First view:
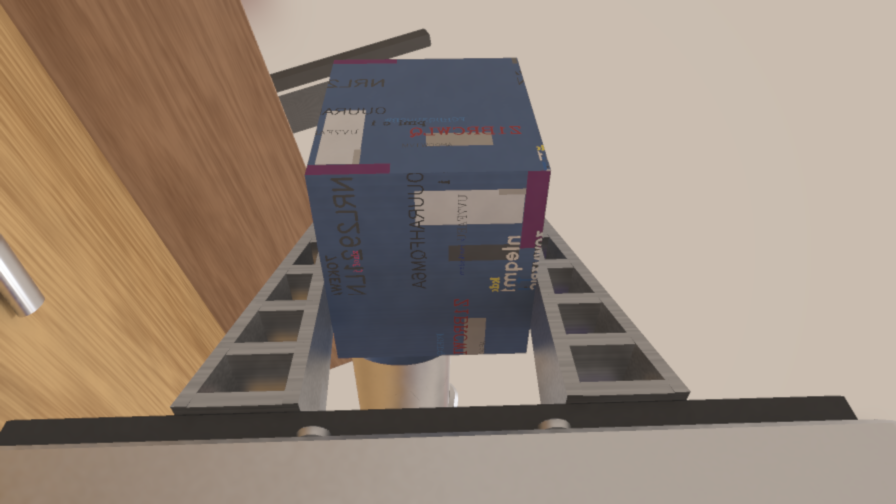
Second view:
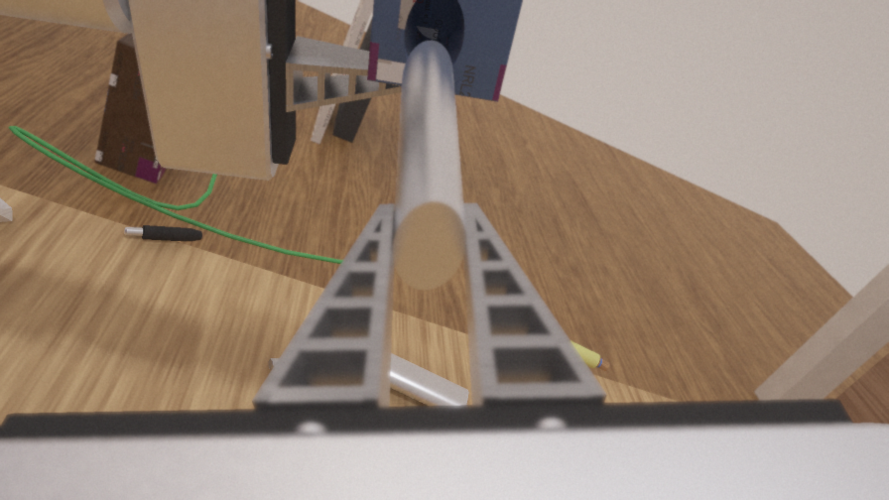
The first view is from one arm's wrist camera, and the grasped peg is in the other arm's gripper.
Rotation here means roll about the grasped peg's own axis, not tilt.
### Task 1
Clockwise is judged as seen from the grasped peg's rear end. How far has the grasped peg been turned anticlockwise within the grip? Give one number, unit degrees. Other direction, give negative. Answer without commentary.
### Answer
-7.5
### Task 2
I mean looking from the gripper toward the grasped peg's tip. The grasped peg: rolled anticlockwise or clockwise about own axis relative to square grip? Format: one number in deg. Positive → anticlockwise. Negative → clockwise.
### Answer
-7.5
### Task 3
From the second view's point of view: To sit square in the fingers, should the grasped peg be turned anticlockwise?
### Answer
Yes
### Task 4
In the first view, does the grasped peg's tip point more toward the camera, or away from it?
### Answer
Toward
